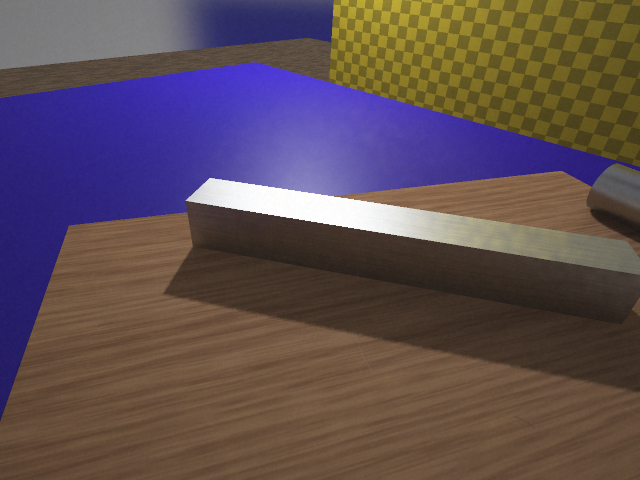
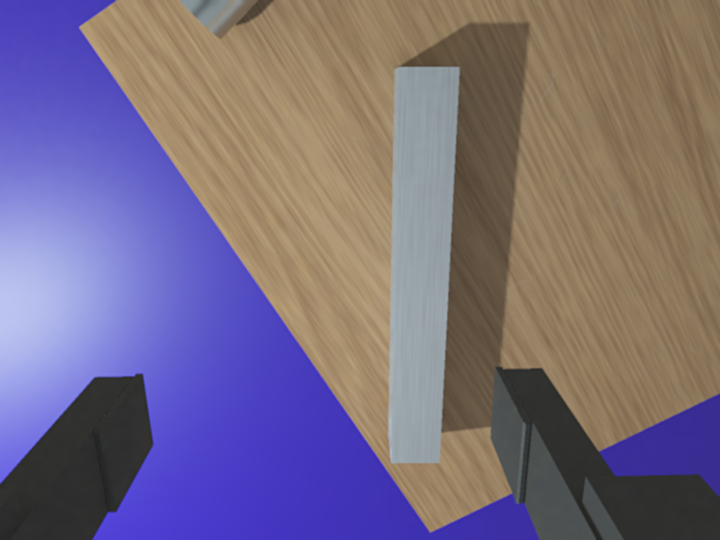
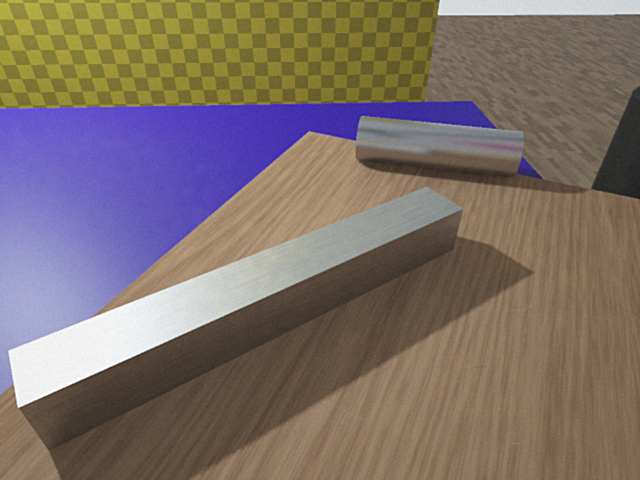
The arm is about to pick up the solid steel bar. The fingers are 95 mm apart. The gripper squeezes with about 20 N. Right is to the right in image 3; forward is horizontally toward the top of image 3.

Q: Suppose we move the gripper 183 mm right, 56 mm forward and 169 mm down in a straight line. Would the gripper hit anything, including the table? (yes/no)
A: yes
